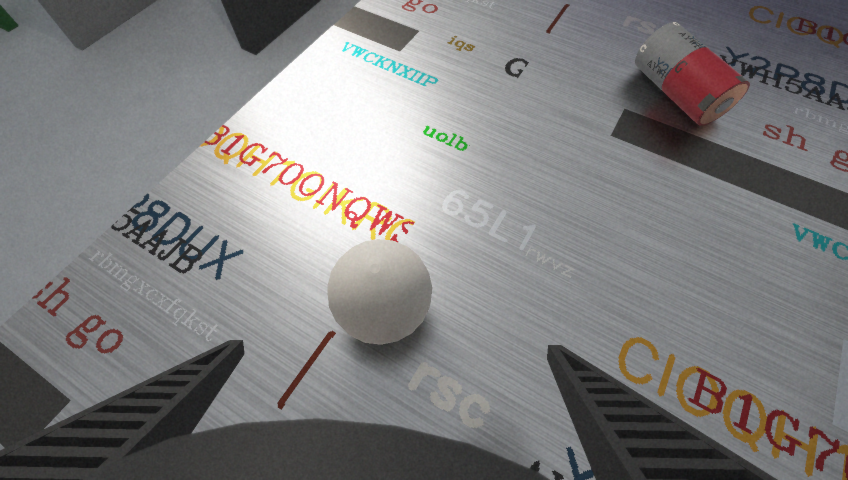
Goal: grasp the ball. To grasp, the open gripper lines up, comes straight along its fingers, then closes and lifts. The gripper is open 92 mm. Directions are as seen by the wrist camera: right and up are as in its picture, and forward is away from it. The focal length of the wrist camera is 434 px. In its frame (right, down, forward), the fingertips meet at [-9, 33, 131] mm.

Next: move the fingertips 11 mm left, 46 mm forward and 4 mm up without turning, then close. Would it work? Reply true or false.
false

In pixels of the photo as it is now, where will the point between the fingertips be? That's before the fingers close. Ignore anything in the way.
[374, 310]

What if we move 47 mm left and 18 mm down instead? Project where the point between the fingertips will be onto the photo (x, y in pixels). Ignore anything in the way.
[239, 409]

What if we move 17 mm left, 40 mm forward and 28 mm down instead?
[359, 393]

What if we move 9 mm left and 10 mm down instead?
[363, 382]

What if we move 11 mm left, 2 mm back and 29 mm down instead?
[357, 449]
